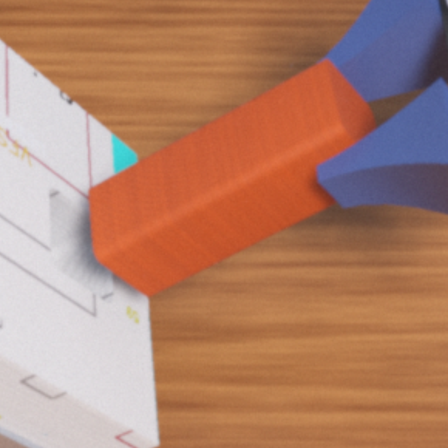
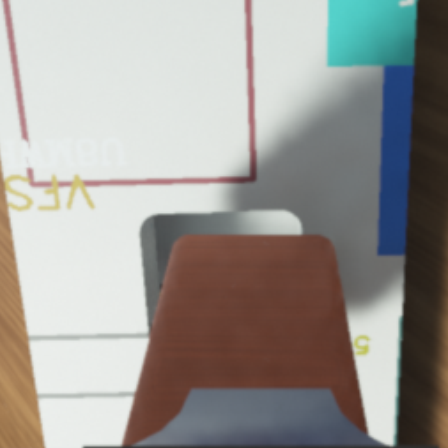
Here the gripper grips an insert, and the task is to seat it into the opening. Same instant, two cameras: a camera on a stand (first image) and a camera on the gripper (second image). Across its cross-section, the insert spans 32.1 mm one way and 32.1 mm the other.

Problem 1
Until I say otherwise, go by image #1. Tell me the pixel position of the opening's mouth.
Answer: (81, 245)

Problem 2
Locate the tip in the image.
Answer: (120, 242)

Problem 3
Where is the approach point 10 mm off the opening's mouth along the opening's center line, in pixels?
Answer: (105, 234)

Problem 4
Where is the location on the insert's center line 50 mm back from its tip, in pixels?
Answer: (242, 178)

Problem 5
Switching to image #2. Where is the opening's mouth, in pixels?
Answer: (223, 287)

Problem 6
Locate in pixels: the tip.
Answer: (253, 310)

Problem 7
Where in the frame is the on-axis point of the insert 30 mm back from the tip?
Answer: (251, 374)

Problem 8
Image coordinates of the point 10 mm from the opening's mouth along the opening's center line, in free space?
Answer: (221, 307)

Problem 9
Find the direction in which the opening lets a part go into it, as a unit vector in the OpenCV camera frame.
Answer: [0.00, -0.49, 0.87]

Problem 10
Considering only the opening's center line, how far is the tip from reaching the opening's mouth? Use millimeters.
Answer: 11.2 mm

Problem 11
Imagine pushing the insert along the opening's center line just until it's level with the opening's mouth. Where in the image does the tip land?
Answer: (254, 288)

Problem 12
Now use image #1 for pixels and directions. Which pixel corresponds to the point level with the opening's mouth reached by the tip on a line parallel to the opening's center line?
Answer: (93, 255)

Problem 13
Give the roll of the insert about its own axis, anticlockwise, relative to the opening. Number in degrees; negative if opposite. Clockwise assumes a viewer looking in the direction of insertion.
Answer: -1

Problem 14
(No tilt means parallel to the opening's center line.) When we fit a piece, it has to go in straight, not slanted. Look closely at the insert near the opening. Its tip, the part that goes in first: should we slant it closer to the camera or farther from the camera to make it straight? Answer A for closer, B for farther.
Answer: B

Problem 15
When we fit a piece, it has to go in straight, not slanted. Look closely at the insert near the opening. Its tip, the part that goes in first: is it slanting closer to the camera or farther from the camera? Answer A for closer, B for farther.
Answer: A

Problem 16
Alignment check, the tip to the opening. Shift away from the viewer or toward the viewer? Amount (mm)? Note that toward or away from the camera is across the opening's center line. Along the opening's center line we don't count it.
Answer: Toward, 4.7 mm

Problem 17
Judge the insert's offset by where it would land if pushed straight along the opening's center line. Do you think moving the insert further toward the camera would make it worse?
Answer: No
